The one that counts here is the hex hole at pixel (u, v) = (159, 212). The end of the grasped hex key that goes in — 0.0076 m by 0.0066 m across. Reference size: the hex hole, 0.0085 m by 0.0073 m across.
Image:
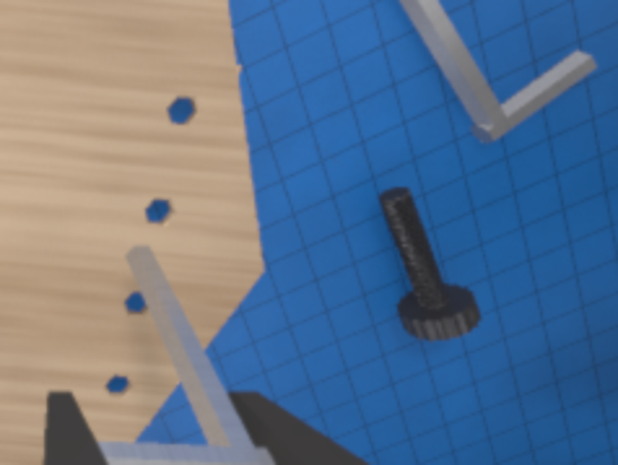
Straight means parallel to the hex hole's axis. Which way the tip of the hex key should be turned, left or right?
It should be turned to the left.
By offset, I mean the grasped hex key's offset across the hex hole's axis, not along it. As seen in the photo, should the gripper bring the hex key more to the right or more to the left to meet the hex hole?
It should bring it more to the right.
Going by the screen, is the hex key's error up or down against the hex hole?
The error is down on the screen.
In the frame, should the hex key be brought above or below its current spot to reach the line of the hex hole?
Above
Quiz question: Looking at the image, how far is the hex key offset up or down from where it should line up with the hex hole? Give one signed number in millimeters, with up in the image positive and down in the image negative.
-5.8 mm
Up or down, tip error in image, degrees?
Up 11°
